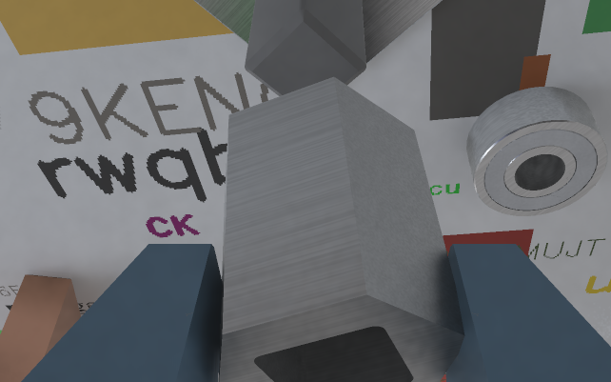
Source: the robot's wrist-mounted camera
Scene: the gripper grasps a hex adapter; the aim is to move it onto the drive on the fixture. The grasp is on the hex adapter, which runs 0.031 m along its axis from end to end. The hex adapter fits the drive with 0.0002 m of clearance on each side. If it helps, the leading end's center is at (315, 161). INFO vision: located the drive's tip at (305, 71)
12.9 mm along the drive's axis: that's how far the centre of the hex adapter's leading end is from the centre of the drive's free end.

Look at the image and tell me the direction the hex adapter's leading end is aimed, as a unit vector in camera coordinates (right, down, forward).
[-0.09, -0.78, 0.62]
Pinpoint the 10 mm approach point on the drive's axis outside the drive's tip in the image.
(303, 115)
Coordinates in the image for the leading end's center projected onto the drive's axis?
(302, 130)
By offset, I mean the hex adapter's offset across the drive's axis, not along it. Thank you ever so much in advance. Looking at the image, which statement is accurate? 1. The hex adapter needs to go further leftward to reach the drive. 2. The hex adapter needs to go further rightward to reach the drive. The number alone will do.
1
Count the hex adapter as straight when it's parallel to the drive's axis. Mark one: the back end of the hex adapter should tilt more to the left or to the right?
left
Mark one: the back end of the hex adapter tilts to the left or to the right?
right
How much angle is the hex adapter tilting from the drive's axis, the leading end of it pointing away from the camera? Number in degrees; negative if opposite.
-1
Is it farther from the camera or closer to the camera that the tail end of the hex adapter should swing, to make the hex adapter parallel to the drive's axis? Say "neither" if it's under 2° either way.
neither
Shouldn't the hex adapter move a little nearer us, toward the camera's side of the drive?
Yes
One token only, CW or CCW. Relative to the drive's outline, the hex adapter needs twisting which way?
CCW
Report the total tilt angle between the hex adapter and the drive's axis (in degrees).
5
